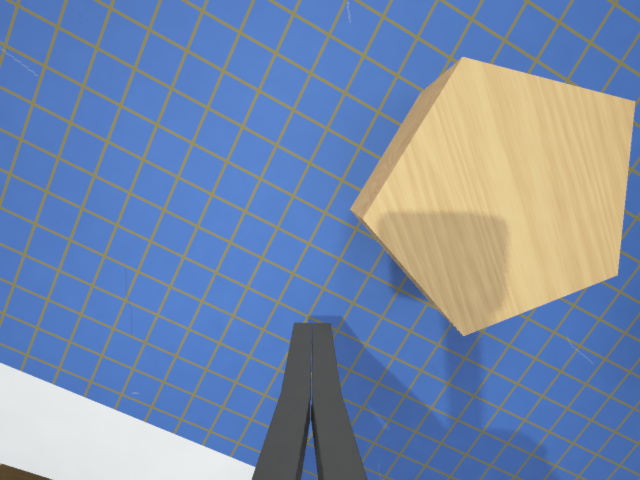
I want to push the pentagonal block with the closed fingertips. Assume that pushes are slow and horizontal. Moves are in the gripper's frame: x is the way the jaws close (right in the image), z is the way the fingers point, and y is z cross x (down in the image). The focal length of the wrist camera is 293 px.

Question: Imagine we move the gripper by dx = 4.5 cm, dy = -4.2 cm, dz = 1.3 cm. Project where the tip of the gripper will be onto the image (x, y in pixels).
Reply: (432, 231)

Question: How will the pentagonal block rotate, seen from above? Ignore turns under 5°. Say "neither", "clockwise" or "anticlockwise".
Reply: neither

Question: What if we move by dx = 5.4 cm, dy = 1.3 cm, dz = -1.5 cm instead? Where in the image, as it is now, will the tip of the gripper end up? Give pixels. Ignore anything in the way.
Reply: (450, 390)

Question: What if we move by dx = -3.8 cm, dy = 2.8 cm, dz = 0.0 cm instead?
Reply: (225, 380)

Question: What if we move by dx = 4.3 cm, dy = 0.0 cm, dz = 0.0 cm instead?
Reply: (417, 337)

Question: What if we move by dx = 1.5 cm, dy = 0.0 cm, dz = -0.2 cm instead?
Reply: (348, 340)

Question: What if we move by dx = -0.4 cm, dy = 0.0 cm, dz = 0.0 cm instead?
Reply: (302, 336)
